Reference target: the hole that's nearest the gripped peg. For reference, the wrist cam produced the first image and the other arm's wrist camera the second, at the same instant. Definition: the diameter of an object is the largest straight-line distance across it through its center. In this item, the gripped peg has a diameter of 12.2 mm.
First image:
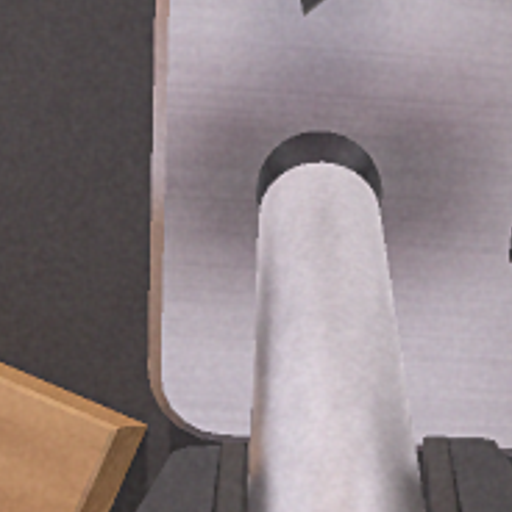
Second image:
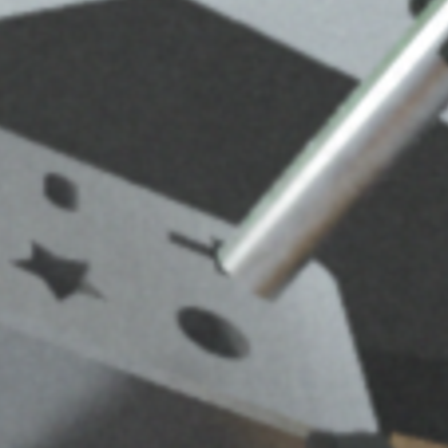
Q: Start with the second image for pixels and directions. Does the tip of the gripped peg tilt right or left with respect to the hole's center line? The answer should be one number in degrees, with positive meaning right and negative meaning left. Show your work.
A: Tip at [248, 275]
30 mm back along its center line: [371, 133]
If it were straight, that would be at [342, 118]
The difference has a component of 33.1 px right
At about 6.66 px/mm, that's 33.1 / 6.66 = 5.0 mm
Its rear end leans asin(5.0 / 30) = 10° that way, so its tip points left
Answer: -10
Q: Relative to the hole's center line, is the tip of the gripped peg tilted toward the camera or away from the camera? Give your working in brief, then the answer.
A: If it were straight, the gripped peg would be seen about 66° from end-on
It's seen about 72° from end-on
Its rear end leans 72 - 66 = 6° away from the camera, so its tip points toward the camera
Answer: toward
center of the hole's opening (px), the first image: [319, 193]
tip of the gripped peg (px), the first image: [319, 218]
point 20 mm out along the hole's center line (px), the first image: [319, 238]
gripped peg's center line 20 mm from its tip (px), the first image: [324, 312]
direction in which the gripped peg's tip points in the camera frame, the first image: [-0.07, -0.49, 0.87]
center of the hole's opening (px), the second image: [213, 333]
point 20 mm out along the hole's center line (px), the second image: [272, 235]
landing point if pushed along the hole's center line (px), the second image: [213, 332]
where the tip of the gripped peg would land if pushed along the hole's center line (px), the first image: [319, 193]
